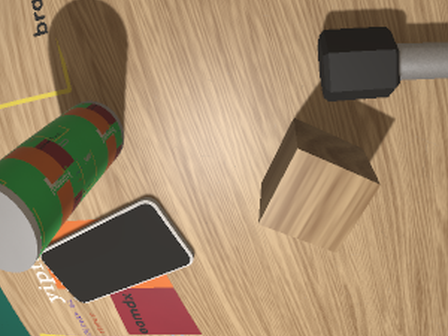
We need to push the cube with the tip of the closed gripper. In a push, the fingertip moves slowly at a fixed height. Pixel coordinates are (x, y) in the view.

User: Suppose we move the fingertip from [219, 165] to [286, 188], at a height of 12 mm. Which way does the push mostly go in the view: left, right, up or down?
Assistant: right

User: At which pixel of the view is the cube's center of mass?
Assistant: [315, 183]

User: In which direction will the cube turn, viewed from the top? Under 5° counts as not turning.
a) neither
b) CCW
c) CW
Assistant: b
